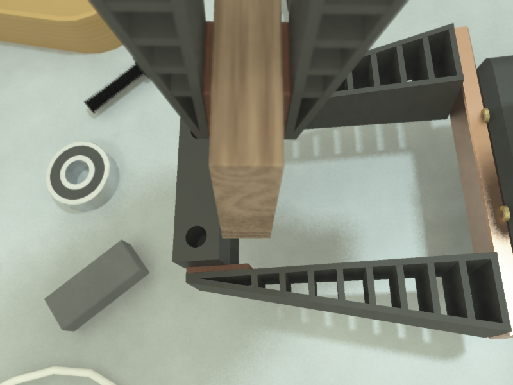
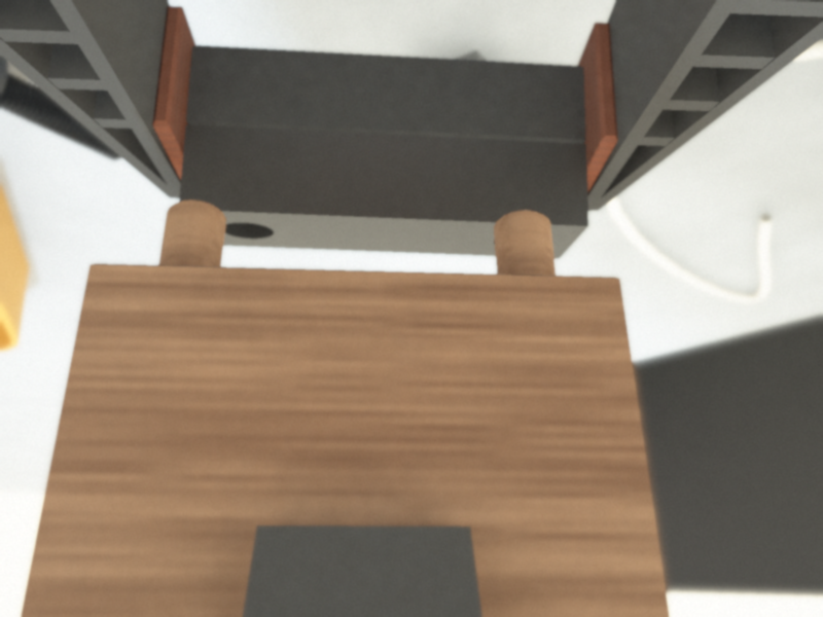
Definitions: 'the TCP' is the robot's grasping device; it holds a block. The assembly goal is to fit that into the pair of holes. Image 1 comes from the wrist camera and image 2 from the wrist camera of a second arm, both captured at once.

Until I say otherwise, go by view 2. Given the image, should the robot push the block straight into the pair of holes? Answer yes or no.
No. Swing the block's rear end 15 degrees farther from the camera, pivoting on its leading end. Move the block 3 mm right and 18 mm farther from the camera. Then push it straight in.
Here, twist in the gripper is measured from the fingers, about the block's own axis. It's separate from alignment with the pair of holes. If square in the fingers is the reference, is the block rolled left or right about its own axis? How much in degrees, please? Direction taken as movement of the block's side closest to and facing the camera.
0 degrees
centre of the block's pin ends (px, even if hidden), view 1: [246, 163]
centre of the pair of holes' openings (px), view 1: [198, 181]
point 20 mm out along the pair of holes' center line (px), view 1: [175, 157]
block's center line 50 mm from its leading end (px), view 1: [247, 79]
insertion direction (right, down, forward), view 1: [0.24, 0.32, 0.92]
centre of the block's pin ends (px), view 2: [361, 218]
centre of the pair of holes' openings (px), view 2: [384, 236]
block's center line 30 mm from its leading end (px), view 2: [356, 464]
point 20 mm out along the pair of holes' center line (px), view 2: [380, 376]
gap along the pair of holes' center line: 4 mm
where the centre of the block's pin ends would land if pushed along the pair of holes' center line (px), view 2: [362, 189]
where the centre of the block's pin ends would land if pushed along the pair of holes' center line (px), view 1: [249, 167]
